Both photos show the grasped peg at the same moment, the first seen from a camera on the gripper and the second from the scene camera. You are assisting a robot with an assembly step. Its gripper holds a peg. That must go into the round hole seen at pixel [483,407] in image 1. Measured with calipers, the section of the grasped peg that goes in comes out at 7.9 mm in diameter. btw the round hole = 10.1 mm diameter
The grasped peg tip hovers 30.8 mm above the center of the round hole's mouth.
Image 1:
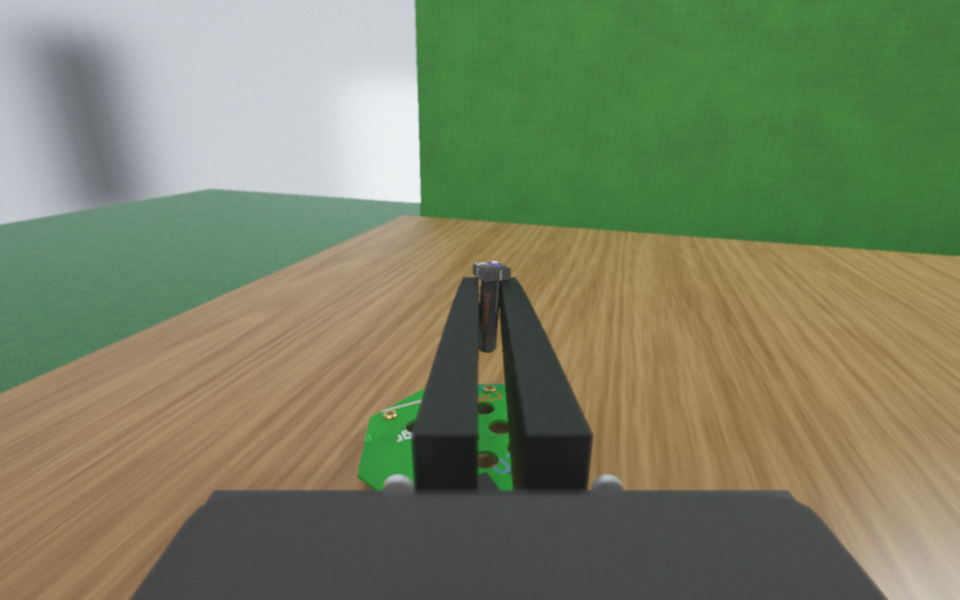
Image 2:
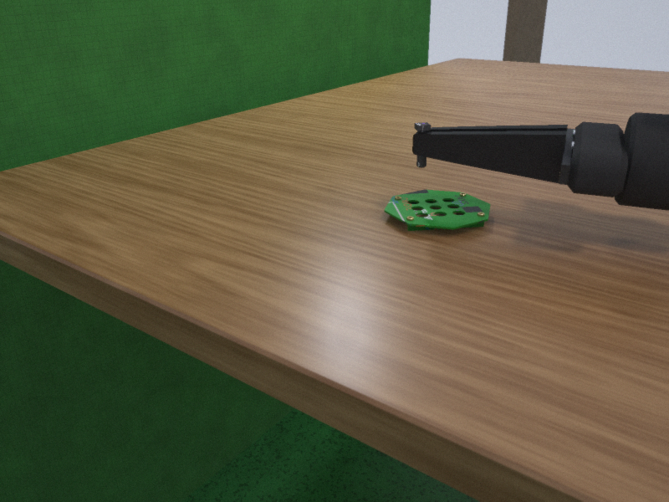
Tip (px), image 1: (486, 349)
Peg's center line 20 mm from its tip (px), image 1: (489, 303)
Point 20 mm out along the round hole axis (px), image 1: (484, 367)
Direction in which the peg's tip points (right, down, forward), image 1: [-0.06, 0.94, 0.33]
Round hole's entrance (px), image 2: (413, 202)
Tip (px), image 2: (421, 167)
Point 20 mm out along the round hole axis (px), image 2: (414, 179)
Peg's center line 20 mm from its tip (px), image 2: (422, 142)
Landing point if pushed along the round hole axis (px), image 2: (419, 202)
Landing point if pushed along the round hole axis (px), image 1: (484, 415)
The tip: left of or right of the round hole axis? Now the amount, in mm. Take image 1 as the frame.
1 mm right
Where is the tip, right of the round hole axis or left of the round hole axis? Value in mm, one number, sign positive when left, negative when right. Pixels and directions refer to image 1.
-1
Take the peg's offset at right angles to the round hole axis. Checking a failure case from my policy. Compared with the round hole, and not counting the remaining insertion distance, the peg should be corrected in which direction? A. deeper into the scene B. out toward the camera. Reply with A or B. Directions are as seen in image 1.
A
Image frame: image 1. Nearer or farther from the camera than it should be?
nearer
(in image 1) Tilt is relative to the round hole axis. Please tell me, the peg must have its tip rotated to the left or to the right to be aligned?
To the right.
